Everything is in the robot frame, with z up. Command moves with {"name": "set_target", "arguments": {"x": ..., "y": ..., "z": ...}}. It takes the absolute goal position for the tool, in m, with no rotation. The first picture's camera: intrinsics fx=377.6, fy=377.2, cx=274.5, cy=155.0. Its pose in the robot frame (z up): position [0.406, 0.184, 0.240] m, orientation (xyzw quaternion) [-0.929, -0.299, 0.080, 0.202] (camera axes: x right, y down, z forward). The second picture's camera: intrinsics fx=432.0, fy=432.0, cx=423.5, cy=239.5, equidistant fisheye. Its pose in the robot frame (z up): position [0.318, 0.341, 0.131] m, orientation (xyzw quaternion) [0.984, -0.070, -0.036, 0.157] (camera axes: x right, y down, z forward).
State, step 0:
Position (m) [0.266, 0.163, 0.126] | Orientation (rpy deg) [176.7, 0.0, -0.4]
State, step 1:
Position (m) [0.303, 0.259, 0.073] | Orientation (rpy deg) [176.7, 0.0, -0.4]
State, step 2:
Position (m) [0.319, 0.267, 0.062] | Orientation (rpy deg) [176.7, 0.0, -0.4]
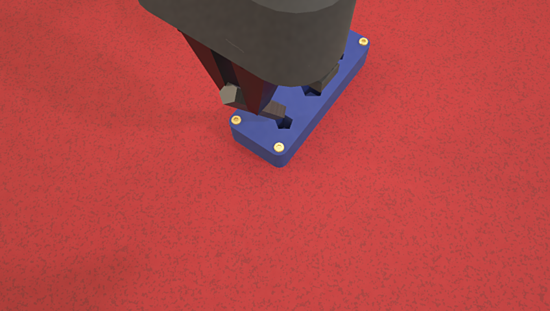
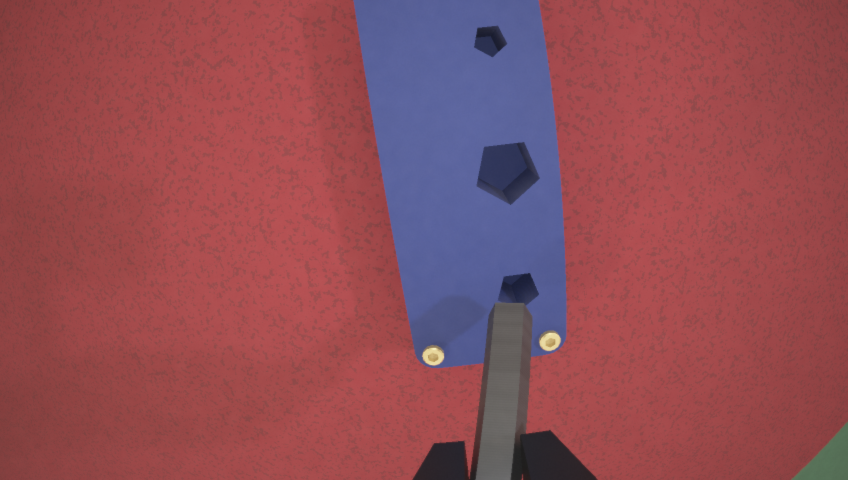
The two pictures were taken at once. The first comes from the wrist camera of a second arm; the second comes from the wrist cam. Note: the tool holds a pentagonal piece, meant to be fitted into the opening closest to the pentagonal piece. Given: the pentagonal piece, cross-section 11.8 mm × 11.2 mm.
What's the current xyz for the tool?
[0.319, 0.267, 0.062]
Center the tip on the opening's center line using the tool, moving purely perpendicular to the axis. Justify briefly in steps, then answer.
Now at [0.319, 0.267, 0.062]
Move by [0.004, 0.000, 0.000]
x: 0.319 + 0.004 = 0.323
y: 0.267 + 0.000 = 0.267
z: 0.062 + 0.000 = 0.062
=> {"name": "set_target", "arguments": {"x": 0.323, "y": 0.267, "z": 0.062}}
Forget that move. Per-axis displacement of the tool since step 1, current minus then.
[0.016, 0.008, -0.011]
